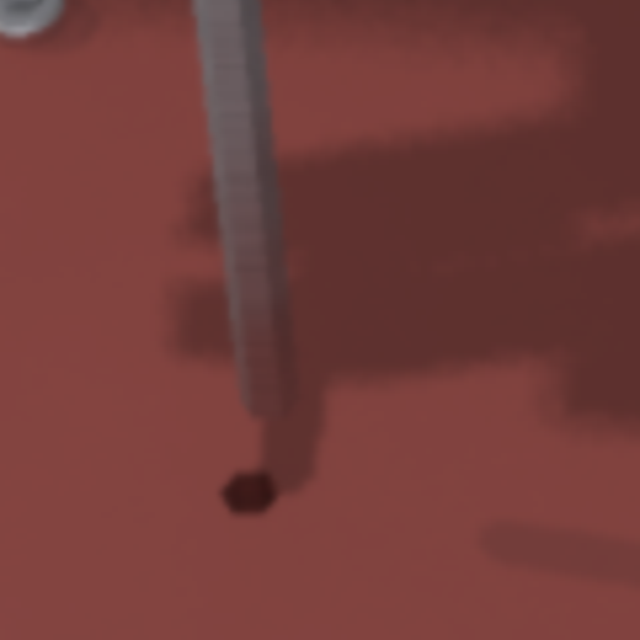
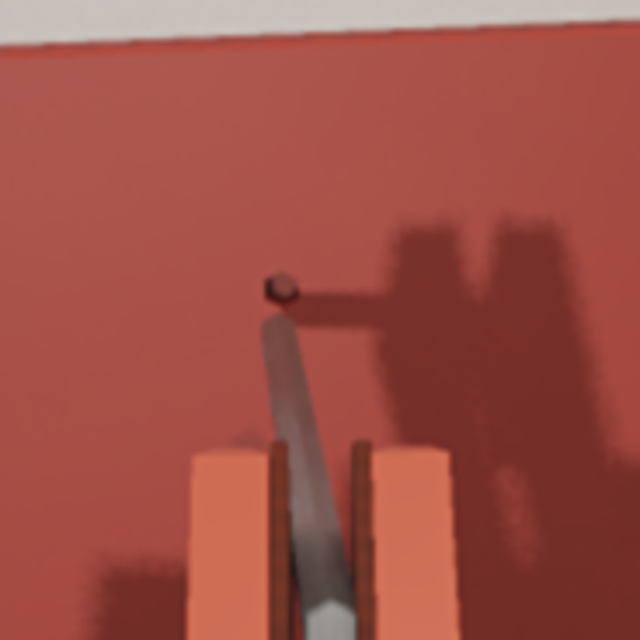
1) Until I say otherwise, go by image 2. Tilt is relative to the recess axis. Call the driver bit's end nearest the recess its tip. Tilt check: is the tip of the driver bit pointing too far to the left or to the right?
left
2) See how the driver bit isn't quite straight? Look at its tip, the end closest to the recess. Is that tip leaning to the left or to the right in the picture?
Left
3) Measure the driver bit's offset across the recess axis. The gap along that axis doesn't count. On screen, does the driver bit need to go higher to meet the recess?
Yes
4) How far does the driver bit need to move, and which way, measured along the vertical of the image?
2.1 mm toward the top
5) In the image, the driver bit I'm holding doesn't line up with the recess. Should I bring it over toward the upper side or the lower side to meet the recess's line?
upper
